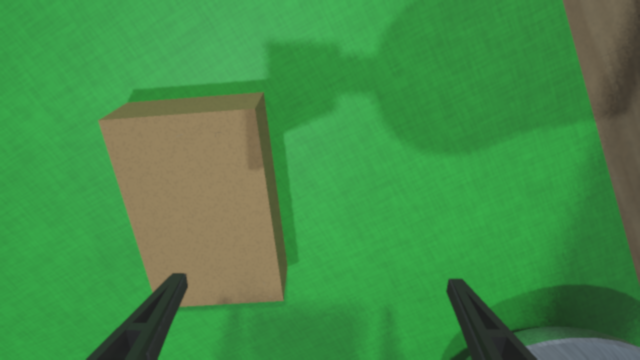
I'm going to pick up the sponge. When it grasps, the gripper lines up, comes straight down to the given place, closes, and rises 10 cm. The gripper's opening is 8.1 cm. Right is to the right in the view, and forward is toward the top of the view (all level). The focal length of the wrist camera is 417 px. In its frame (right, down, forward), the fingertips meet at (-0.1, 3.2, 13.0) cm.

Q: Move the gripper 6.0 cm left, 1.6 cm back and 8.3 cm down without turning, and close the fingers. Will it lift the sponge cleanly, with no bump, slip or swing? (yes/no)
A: yes

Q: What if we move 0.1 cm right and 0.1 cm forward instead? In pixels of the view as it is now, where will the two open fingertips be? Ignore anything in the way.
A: (191, 276) and (452, 281)

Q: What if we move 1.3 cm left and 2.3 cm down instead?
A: (171, 238) and (394, 242)

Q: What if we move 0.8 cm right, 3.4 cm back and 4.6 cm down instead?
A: (246, 273) and (427, 277)

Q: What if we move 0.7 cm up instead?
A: (180, 295) and (453, 300)
